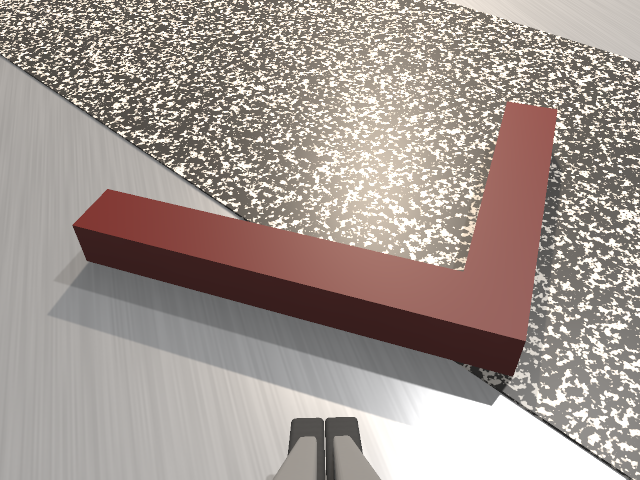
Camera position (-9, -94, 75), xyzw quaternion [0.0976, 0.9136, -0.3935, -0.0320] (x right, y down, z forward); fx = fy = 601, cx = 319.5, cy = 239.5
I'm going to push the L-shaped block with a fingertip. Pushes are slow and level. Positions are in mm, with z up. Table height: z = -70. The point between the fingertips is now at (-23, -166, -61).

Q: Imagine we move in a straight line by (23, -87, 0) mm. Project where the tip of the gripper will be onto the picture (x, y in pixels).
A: (207, 222)

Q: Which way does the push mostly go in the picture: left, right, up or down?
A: up

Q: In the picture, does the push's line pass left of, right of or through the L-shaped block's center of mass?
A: Left of it

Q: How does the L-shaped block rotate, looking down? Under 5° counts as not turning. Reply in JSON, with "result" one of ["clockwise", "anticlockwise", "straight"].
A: {"result": "clockwise"}

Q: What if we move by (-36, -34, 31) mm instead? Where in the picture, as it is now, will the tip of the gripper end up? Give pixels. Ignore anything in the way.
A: (431, 232)
